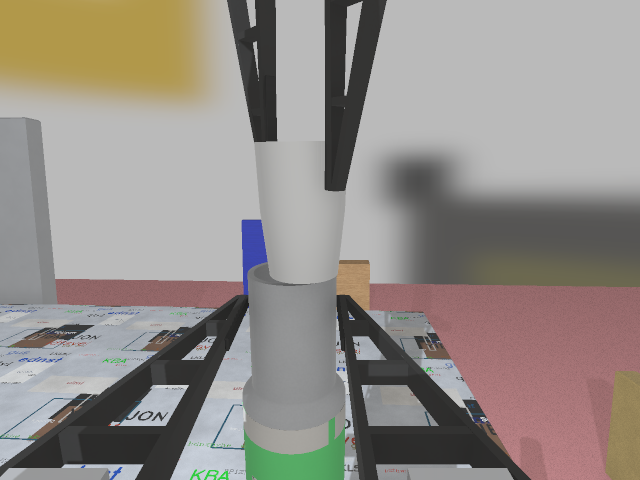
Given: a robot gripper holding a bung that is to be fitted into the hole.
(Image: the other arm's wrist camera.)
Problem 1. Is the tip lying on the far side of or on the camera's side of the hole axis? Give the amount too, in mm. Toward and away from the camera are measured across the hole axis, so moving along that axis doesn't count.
camera's side, 12 mm
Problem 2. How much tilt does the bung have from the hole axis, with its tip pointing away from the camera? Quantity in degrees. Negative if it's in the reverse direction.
0
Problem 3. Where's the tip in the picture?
(303, 272)
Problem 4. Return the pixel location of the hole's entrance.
(292, 271)
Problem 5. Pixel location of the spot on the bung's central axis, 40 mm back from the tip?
(301, 157)
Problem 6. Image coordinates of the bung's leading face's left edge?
(269, 273)
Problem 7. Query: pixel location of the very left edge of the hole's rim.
(253, 271)
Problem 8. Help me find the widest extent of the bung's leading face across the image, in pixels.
68 px
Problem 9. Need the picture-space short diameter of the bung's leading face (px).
21 px
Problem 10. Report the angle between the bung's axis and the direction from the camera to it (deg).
72 degrees
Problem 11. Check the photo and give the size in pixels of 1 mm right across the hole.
2.6
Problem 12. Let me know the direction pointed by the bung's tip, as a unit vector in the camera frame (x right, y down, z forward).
[0.01, 0.97, 0.23]
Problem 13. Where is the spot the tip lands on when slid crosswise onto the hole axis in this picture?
(292, 263)
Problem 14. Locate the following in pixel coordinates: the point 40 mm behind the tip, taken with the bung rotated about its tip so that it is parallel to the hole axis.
(302, 157)
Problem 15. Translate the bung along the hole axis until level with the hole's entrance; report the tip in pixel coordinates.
(304, 280)
